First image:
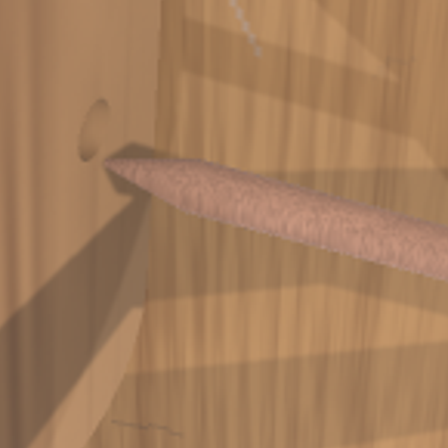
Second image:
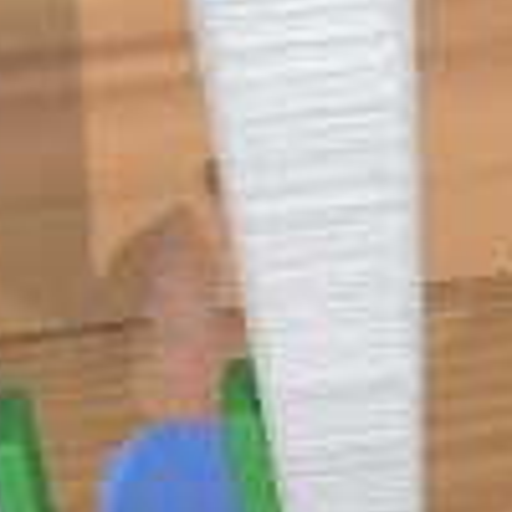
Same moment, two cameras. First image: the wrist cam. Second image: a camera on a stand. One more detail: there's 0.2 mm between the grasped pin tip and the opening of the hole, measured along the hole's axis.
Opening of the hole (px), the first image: [94, 130]
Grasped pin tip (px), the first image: [105, 162]
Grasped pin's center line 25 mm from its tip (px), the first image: [407, 242]
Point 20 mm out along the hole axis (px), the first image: [345, 200]
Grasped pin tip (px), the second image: [183, 207]
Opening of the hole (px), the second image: [237, 178]
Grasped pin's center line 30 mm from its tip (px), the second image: [187, 459]
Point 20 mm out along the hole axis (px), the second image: [242, 338]
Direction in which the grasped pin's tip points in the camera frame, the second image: [-0.13, -0.57, 0.81]
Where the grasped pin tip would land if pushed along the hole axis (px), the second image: [183, 206]
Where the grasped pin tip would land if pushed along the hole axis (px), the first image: [104, 161]

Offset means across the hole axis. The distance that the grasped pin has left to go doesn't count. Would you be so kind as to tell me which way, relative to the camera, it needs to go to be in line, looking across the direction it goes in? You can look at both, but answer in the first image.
Toward the camera

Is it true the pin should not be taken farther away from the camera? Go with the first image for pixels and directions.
Yes

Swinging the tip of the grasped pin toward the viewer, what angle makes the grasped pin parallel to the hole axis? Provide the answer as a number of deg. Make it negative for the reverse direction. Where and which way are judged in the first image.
-1

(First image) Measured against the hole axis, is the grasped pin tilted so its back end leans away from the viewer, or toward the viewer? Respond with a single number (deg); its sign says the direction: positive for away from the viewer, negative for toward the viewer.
1
